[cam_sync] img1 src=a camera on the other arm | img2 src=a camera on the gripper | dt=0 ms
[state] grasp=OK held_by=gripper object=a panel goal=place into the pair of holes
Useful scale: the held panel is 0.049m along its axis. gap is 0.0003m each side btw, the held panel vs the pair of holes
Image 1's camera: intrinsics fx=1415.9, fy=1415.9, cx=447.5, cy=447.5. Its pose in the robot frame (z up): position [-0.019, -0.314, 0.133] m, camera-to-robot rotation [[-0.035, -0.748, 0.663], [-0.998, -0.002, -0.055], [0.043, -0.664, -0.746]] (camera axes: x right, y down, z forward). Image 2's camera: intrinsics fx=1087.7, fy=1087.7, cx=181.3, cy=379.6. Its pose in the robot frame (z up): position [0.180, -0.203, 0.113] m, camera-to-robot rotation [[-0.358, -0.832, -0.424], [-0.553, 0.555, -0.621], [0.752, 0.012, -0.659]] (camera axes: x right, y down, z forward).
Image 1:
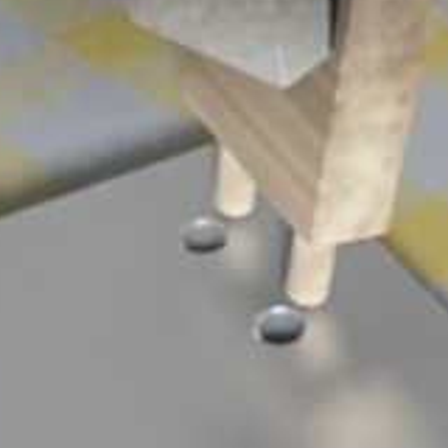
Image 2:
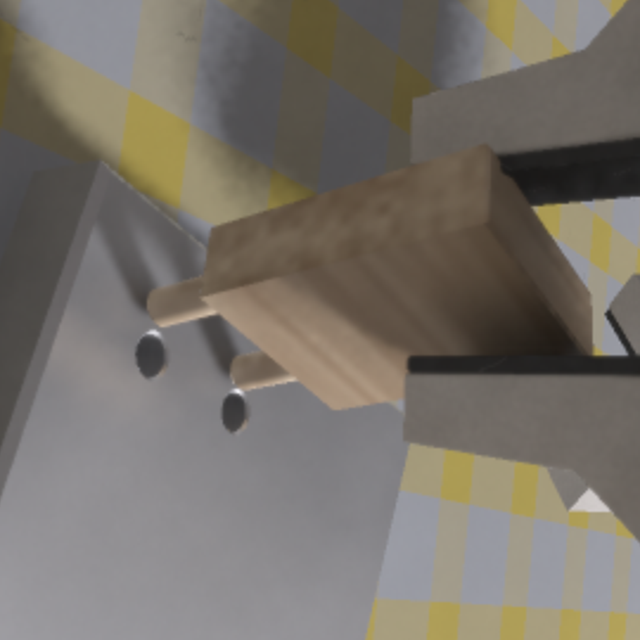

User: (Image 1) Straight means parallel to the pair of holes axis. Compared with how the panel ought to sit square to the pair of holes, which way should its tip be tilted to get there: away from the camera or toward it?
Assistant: Away from the camera
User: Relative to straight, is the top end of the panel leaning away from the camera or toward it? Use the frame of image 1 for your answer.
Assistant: It leans 4.8 degrees away from the camera.
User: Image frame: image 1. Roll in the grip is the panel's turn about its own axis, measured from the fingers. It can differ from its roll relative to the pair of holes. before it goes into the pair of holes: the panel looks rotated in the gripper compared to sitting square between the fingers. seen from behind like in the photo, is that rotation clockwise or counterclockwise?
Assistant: clockwise
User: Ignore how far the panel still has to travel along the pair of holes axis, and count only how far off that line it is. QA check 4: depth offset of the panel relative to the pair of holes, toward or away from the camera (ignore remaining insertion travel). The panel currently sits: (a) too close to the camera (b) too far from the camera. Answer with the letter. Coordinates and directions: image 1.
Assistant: b
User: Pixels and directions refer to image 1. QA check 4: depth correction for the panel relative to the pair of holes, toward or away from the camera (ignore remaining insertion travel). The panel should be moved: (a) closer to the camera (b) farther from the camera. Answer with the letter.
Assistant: a
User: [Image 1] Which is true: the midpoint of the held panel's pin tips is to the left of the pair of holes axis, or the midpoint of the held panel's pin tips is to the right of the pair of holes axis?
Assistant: right
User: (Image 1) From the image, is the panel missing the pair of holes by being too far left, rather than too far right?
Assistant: No
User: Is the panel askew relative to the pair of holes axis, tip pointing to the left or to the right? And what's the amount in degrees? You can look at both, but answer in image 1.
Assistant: left, 10.4 deg
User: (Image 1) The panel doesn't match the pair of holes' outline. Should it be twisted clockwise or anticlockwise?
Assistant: anticlockwise
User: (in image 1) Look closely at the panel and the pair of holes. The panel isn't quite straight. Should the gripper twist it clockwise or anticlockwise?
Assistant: anticlockwise
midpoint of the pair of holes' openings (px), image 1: [241, 279]
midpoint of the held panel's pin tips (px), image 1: [268, 250]
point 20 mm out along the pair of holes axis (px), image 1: [229, 148]
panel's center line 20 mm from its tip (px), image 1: [289, 111]
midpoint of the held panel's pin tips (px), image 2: [198, 342]
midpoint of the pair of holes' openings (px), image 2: [196, 385]
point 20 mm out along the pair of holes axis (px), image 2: [315, 387]
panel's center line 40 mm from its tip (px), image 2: [471, 279]
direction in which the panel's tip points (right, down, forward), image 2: [-0.79, 0.17, 0.58]
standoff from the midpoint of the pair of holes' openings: 1 mm
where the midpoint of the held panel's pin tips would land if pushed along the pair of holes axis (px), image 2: [195, 342]
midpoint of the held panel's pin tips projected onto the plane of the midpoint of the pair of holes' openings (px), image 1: [268, 253]
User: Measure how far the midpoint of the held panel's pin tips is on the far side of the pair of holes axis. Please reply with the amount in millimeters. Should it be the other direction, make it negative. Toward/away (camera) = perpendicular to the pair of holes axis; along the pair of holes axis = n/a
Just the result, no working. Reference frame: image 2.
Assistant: 0
